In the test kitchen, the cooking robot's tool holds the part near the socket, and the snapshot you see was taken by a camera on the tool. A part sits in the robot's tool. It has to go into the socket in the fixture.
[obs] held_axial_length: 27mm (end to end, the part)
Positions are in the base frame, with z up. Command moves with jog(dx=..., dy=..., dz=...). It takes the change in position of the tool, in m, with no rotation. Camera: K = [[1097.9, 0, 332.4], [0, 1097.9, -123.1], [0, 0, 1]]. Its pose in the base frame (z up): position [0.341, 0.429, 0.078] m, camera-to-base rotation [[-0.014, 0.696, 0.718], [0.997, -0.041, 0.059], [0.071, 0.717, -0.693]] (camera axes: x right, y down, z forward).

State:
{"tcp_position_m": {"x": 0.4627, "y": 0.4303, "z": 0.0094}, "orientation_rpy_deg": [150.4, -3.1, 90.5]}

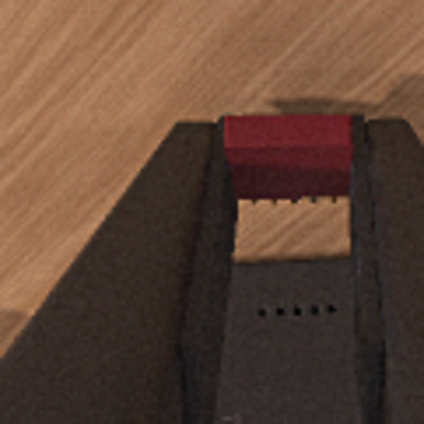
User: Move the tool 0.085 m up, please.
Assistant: jog(dx=0.0000, dy=0.0000, dz=0.0850)

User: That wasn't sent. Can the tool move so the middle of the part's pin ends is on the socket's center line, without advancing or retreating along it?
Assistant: jog(dx=0.0000, dy=0.0002, dz=0.0005)
